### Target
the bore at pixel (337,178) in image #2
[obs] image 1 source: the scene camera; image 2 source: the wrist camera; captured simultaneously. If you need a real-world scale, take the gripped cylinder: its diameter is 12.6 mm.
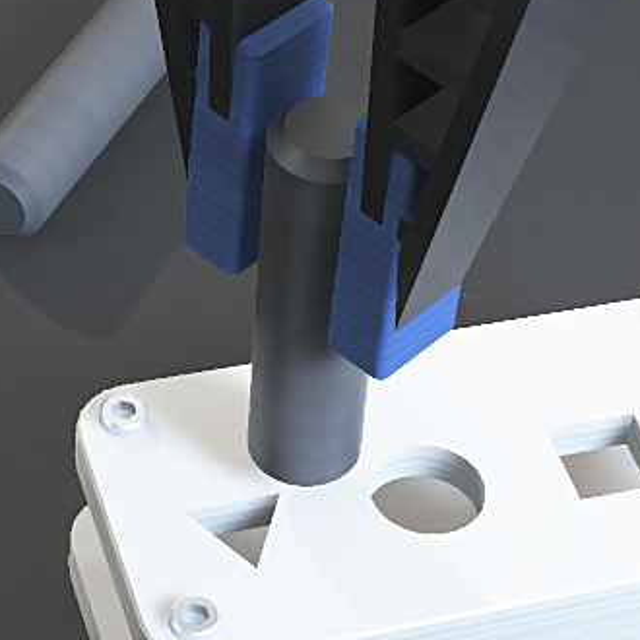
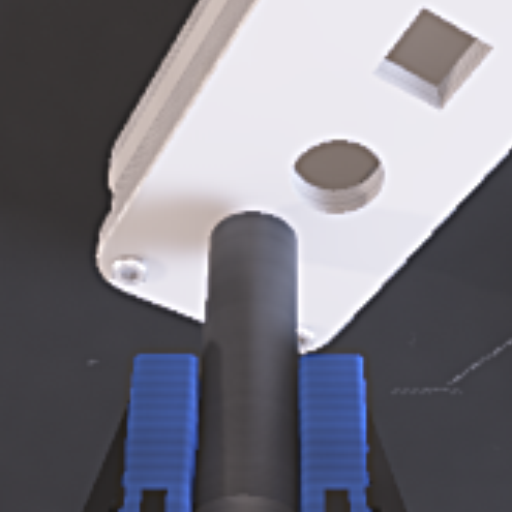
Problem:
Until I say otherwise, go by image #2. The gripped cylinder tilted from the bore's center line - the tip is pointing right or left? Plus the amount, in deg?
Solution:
Right, 0.6 deg

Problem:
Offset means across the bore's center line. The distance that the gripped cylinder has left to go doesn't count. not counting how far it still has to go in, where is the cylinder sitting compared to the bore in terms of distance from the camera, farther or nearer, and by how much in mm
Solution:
farther, 7.7 mm

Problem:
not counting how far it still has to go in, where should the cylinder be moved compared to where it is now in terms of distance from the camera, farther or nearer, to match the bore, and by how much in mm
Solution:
nearer, 7.7 mm

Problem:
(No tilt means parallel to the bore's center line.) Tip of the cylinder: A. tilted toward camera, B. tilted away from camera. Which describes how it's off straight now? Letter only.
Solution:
A

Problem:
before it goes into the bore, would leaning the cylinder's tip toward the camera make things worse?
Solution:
yes

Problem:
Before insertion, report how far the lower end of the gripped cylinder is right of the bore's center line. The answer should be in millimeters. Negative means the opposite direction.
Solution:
-11.9
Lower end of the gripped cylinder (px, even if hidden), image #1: [303, 452]
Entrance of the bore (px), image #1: [427, 489]
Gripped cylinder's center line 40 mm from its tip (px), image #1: [325, 191]
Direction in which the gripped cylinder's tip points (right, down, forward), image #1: [-0.07, 0.75, 0.66]
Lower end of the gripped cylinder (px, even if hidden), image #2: [253, 235]
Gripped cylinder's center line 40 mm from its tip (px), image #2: [247, 471]
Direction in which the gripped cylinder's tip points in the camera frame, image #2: [0.01, -0.81, 0.59]
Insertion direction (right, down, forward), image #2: [0.00, -0.79, 0.62]
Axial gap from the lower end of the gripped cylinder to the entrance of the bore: 2.8 mm
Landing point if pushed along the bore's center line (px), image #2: [254, 221]
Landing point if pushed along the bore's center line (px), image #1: [301, 469]

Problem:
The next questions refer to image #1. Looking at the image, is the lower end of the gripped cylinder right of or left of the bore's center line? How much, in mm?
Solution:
Left, 14.1 mm

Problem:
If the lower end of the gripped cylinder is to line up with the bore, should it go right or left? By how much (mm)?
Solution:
Right, 14.1 mm
